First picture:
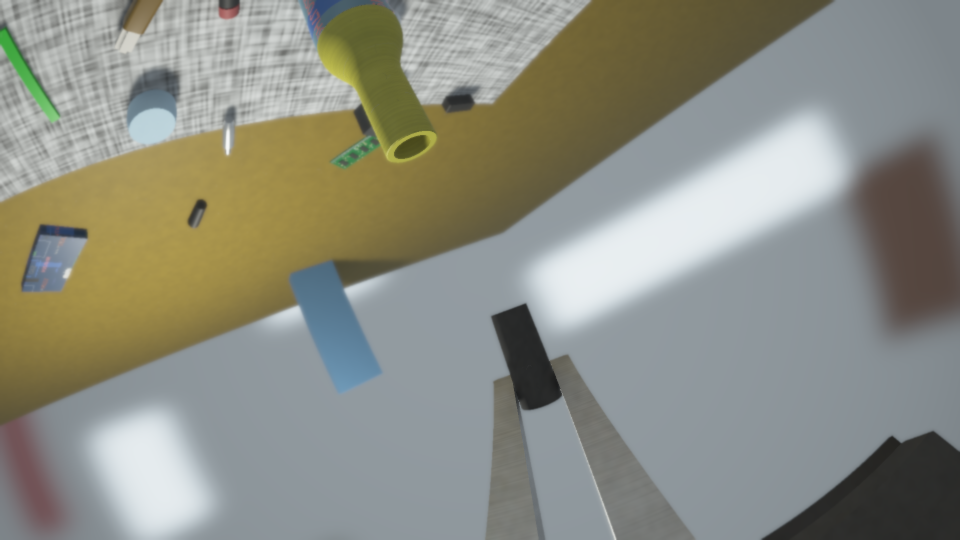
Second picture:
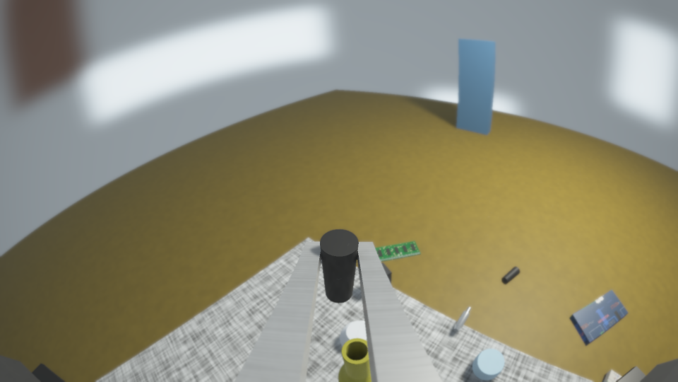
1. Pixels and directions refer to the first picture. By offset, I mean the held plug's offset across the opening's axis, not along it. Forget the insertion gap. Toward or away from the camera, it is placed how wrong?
Too far away from the camera
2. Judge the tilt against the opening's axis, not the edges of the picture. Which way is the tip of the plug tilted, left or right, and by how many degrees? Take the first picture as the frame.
Right, 6 degrees
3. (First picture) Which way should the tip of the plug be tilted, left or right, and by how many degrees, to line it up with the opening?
Left, 6 degrees
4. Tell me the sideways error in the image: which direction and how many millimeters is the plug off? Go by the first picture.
Right, 4.4 mm
